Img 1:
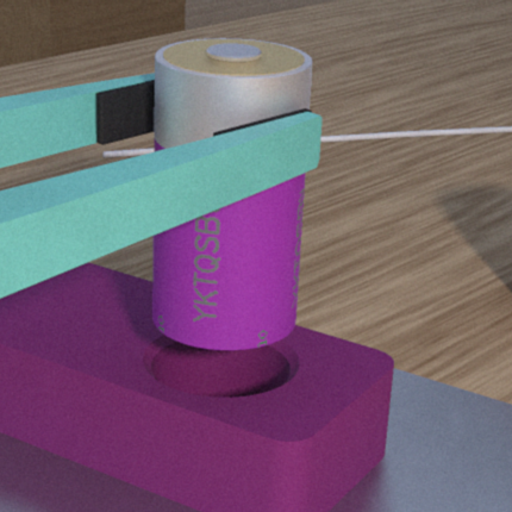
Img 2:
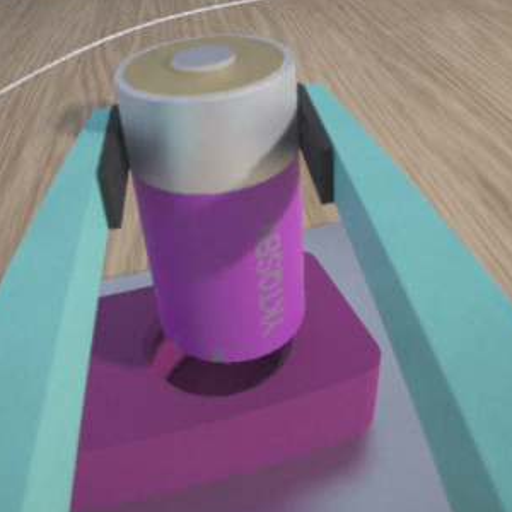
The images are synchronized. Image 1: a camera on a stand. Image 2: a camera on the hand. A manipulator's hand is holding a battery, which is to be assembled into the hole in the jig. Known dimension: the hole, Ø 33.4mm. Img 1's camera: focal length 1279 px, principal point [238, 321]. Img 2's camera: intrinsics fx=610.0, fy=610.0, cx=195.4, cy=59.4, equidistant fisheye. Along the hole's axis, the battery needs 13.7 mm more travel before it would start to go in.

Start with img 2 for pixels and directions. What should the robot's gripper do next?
Move the battery 4.5 mm left and 4.3 mm away from the camera. Then slide it straight in.
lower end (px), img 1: [224, 318]
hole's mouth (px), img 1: [221, 359]
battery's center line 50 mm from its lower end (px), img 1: [231, 107]
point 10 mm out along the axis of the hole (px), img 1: [222, 321]
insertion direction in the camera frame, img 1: [-0.04, 0.90, 0.43]
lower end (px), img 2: [232, 310]
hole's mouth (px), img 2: [217, 339]
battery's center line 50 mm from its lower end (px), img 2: [209, 116]
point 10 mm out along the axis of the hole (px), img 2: [213, 311]
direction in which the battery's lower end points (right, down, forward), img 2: [0.11, 0.93, 0.34]
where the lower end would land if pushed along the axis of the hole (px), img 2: [236, 349]
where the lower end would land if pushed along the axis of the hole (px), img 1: [222, 371]
